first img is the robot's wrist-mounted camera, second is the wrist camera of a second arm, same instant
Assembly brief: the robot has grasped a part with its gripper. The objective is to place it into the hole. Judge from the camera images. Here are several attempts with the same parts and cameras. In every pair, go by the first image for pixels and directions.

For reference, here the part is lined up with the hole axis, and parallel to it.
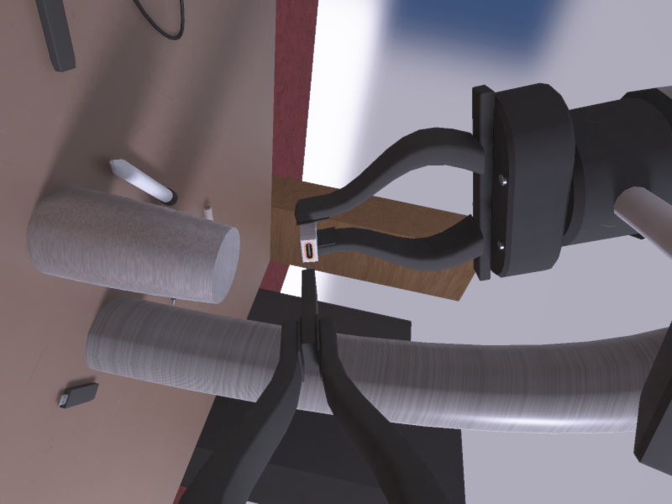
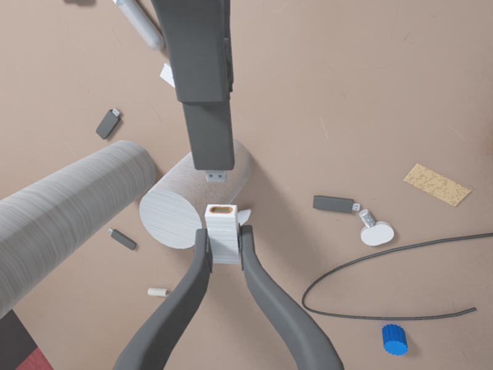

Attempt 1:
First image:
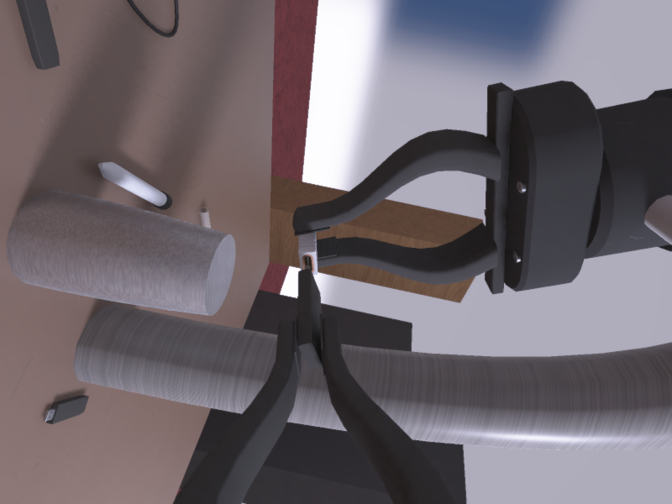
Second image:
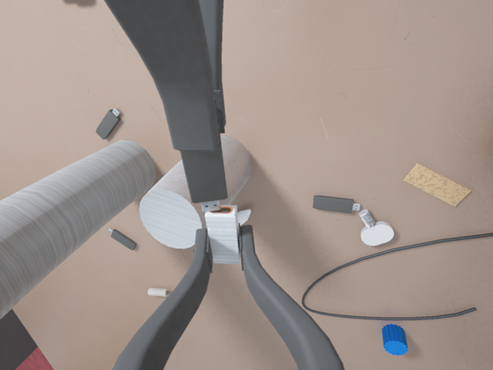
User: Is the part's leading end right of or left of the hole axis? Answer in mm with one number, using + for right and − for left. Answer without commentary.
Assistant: 0.4
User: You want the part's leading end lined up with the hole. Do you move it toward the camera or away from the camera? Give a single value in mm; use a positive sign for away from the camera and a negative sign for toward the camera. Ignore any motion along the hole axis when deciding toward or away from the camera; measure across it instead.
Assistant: -4.0
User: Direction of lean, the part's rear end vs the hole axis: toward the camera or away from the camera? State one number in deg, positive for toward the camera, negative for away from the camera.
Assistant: -0.3
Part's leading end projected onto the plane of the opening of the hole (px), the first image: (309, 271)
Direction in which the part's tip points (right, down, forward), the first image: [-0.07, -0.58, 0.81]
